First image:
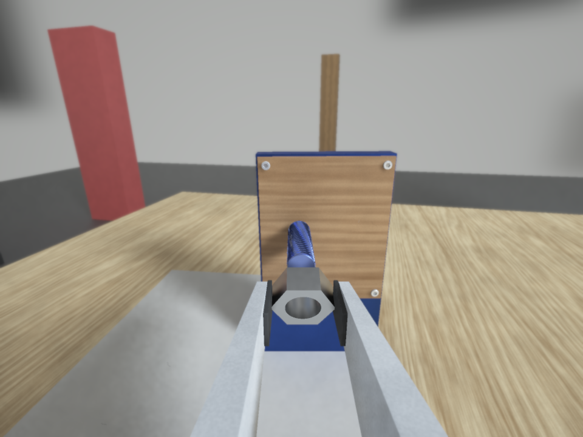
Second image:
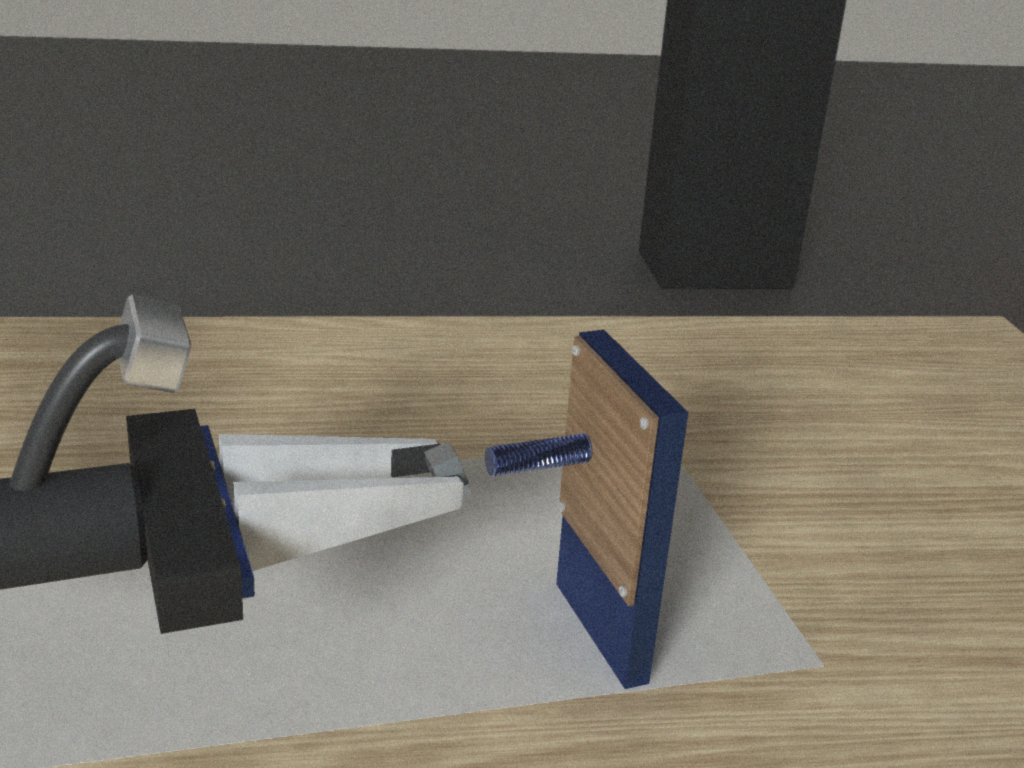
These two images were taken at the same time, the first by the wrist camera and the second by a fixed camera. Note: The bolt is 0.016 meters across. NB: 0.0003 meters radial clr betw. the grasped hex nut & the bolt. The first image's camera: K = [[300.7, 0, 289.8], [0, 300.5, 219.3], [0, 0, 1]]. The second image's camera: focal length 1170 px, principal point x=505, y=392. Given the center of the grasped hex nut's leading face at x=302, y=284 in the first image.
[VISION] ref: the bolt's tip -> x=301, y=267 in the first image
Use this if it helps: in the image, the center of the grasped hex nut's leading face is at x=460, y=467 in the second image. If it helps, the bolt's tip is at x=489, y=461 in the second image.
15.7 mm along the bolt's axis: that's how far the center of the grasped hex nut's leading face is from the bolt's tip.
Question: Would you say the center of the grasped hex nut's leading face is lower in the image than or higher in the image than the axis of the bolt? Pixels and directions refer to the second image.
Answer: Lower
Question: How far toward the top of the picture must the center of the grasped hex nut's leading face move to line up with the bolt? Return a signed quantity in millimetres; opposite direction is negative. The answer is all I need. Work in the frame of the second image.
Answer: 1
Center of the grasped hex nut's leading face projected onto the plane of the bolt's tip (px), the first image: x=301, y=269
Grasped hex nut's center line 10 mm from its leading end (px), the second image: x=442, y=476
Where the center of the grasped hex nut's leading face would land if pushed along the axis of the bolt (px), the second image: x=489, y=463
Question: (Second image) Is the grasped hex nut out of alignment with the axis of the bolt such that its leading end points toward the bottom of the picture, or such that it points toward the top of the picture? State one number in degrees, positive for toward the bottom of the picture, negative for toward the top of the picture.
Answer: -15.7
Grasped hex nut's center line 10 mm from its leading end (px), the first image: x=302, y=301
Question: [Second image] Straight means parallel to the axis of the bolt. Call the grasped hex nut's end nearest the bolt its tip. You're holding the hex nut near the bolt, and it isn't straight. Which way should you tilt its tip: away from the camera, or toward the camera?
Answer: away
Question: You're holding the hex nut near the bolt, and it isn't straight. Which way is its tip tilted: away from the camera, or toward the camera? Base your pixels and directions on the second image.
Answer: toward
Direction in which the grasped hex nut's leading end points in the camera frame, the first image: [0.00, -0.62, 0.79]
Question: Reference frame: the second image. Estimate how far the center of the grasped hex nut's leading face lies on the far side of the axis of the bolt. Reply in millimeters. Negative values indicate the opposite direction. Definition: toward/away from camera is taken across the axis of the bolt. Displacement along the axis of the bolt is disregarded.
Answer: 1
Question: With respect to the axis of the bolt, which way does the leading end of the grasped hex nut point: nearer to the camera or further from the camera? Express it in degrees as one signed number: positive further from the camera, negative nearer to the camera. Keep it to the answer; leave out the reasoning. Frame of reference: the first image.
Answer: -18.8
